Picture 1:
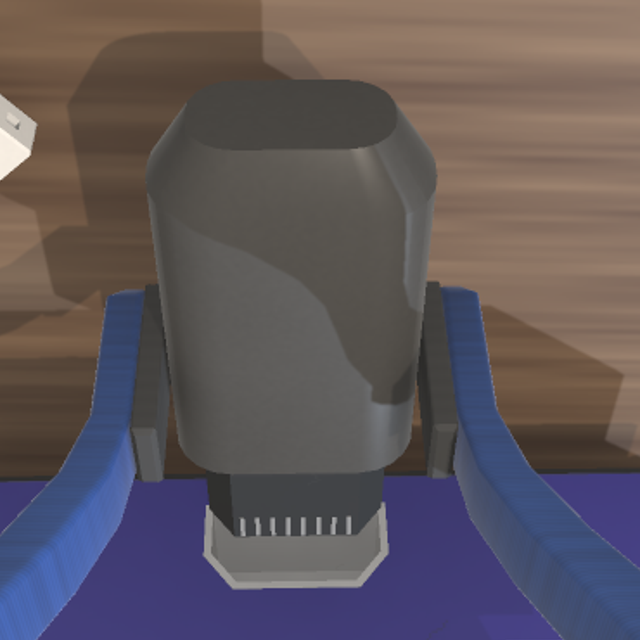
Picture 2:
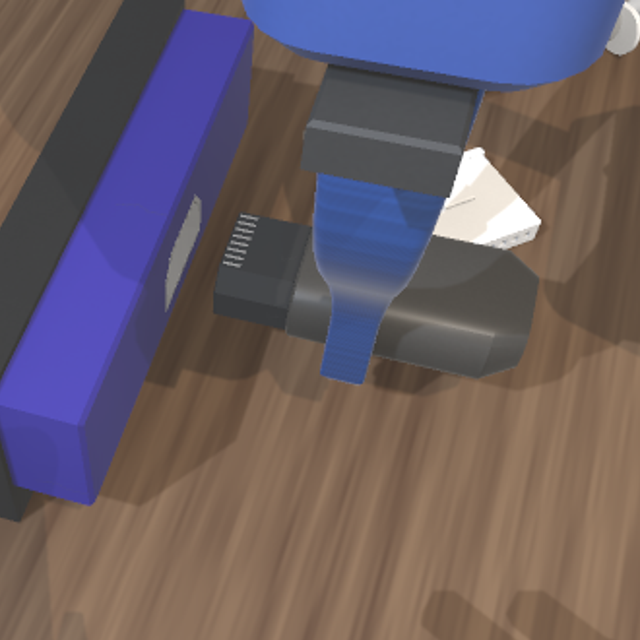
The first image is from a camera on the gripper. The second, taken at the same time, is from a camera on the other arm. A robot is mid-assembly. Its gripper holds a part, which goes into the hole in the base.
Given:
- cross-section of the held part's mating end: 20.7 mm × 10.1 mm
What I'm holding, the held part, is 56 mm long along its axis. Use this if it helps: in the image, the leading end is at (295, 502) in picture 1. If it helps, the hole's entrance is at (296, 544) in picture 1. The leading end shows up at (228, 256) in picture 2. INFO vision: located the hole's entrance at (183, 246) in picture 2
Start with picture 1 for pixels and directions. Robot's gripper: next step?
It's lined up and straight, so guide it straight in.
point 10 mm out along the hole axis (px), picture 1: (295, 497)
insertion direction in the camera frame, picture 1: [-0.01, 0.67, 0.74]
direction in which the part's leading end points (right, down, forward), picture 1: [-0.01, 0.67, 0.74]
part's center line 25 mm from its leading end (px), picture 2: (355, 284)
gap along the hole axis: 9.1 mm
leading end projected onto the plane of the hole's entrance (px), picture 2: (183, 246)
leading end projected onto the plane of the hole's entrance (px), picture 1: (296, 544)
